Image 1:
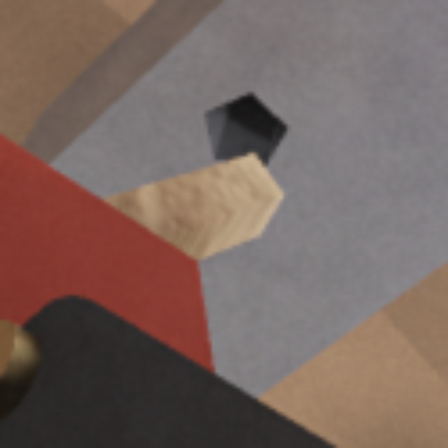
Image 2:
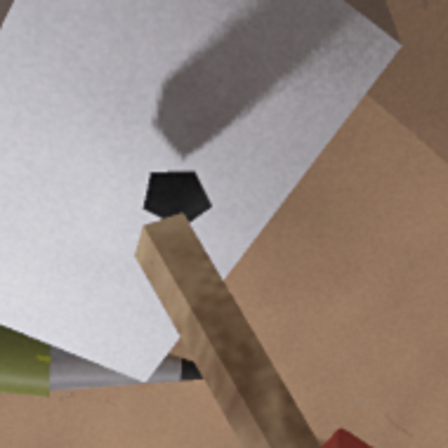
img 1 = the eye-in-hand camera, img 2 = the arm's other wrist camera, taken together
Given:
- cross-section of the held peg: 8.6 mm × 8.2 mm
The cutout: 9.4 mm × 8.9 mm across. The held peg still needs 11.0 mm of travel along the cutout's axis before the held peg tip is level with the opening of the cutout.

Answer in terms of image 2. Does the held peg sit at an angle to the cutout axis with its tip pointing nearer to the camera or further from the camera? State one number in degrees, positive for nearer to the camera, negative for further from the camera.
15

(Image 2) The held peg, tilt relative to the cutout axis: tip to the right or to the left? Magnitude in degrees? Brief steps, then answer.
Tip at [165, 238]
30 mm back along its center line: [273, 424]
If it were straight, that would be at [173, 402]
The difference has a component of 100.8 px to the right
At about 8.86 px/mm, that's 100.8 / 8.86 = 11.4 mm
Its rear end leans asin(11.4 / 30) = 22° that way, so its tip points to the left
Answer: Left, 22°

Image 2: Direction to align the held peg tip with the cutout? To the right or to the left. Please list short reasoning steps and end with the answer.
Tip at [165, 238], cutout at [176, 198]
Gap along the axis ≈ 11.0 mm
Pushed straight in, it lands at [162, 189]
Its miss has a component of 13.4 px to the left
Scale that way ≈ 7.65 px/mm
Offset = 13.4 / 7.65 = 1.8 mm
Answer: Right

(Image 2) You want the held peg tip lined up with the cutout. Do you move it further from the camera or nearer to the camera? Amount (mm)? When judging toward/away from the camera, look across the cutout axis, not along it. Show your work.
Image 2: tip at [165, 238], cutout at [176, 198]
Image 1: tip at [244, 194], cutout at [244, 132]
Let g be the gap along the axis, d the offset away from image 2's camera, and s the offset to the right in image 2
s ≈ -1.8 mm
In image 2 it looks 5.0 mm out along the axis: 0.55 g + 0.84 d + 0.01 s = 5.0
In image 1 it looks 6.3 mm out along the axis: 0.47 g - 0.88 d + 0.02 s = 6.3
Solving: g = 11.1 mm, d = -1.3 mm
Answer: Further, 1.3 mm
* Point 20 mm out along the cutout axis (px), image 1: [218, 224]
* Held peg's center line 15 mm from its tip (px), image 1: [176, 218]
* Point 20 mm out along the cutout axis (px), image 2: [182, 291]
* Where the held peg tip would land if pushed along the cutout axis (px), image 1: [257, 145]

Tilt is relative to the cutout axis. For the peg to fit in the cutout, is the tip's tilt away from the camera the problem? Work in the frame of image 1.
Yes
